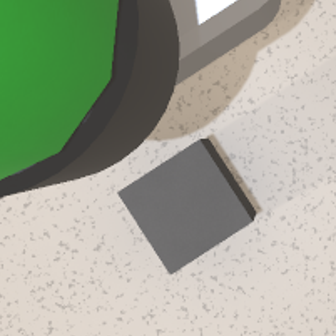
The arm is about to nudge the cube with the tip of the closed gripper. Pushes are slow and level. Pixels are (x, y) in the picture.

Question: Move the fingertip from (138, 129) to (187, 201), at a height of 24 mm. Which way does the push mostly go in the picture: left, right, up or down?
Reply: down

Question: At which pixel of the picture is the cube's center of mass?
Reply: (190, 203)

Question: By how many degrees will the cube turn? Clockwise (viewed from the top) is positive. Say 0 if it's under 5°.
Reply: 0
